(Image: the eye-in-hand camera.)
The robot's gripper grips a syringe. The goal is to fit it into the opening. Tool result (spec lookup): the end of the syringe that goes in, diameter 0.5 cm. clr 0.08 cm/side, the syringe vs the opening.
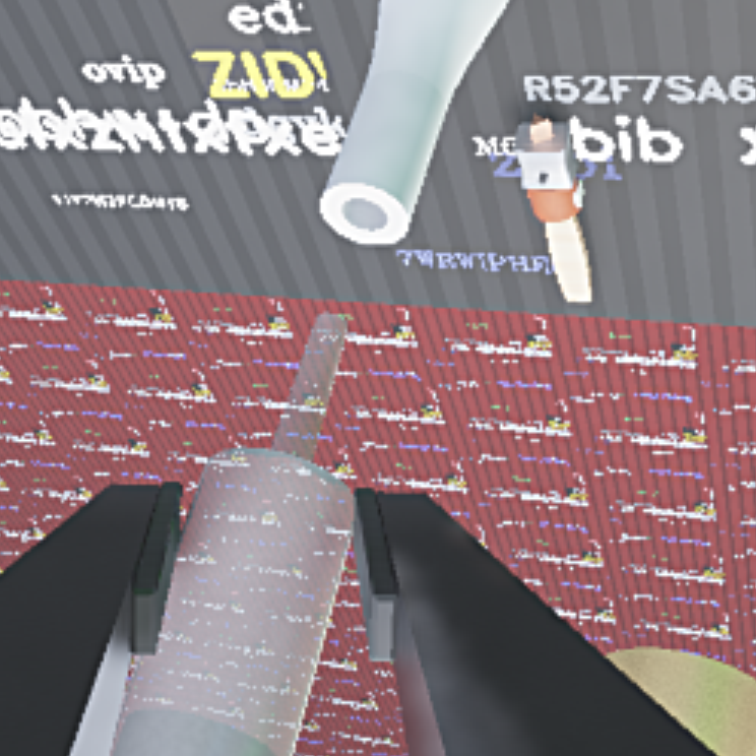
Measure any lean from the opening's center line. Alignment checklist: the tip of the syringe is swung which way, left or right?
left

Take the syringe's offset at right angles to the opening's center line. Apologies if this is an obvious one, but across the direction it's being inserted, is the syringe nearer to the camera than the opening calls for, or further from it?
nearer

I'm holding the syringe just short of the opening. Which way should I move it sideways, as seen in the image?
Left.

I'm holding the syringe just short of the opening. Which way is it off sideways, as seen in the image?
Right.
